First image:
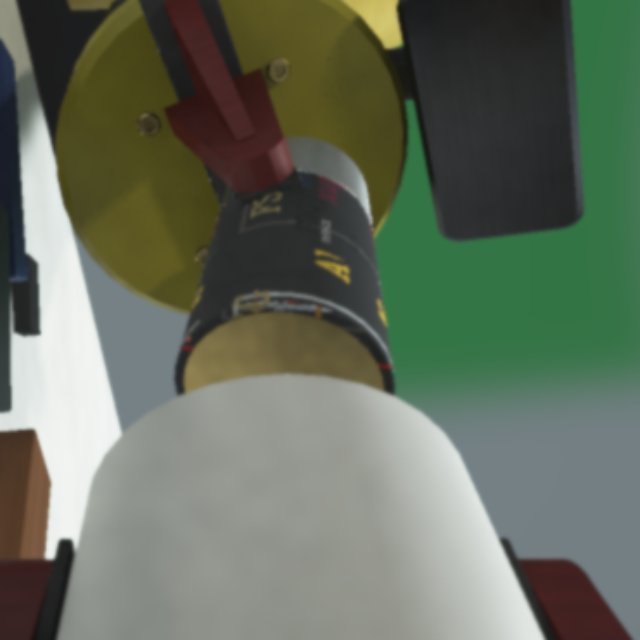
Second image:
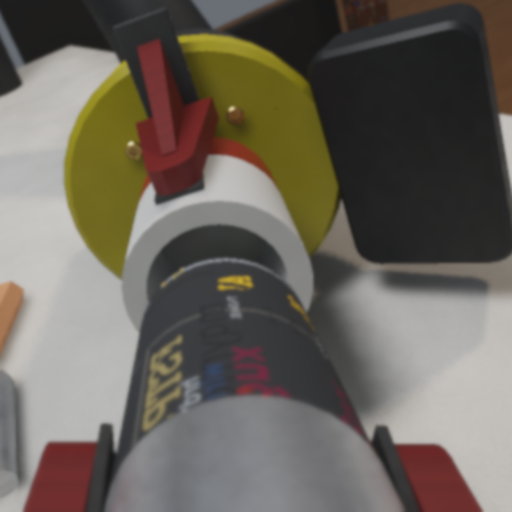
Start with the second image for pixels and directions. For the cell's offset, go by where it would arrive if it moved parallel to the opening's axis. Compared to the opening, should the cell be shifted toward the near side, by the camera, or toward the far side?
Toward the far side, 2.3 mm.
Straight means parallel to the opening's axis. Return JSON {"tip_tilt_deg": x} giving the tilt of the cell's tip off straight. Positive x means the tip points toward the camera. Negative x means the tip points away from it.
{"tip_tilt_deg": -9}
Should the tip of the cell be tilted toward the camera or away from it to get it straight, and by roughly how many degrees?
Toward the camera, 9°
